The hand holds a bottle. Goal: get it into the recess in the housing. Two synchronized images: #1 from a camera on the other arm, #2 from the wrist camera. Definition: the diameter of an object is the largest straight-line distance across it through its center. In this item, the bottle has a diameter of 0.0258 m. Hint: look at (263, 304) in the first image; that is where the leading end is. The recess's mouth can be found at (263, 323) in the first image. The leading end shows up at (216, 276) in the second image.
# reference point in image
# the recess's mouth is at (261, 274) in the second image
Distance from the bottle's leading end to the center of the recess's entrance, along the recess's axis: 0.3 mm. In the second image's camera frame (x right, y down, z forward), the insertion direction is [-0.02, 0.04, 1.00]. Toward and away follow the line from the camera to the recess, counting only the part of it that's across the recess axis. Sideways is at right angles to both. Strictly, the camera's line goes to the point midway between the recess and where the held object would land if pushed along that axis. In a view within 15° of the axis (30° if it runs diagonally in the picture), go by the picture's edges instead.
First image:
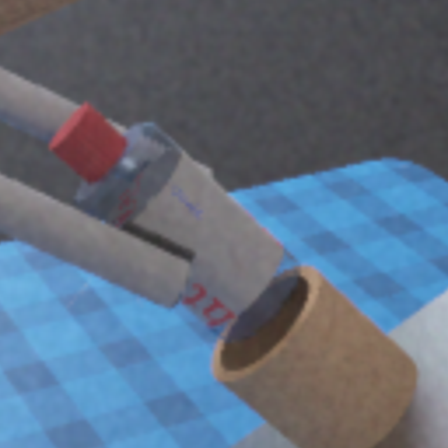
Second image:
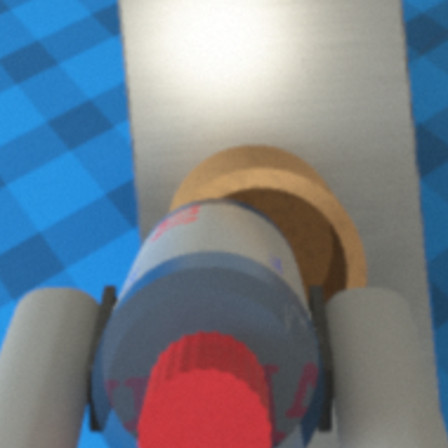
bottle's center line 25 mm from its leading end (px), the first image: (190, 237)
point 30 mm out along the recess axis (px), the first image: (171, 242)
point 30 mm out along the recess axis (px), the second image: (271, 331)
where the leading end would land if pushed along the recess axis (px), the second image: (216, 275)
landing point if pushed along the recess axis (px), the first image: (264, 305)
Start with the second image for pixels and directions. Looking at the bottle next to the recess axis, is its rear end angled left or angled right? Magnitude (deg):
1° left
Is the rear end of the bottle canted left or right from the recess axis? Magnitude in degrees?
1° left
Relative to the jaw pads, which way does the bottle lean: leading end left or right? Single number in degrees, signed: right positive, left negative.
0
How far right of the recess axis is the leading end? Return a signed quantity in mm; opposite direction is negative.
-7.2
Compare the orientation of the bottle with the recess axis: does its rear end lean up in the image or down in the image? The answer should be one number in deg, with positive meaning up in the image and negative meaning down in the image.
0
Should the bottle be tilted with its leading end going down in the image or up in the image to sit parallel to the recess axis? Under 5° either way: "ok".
ok
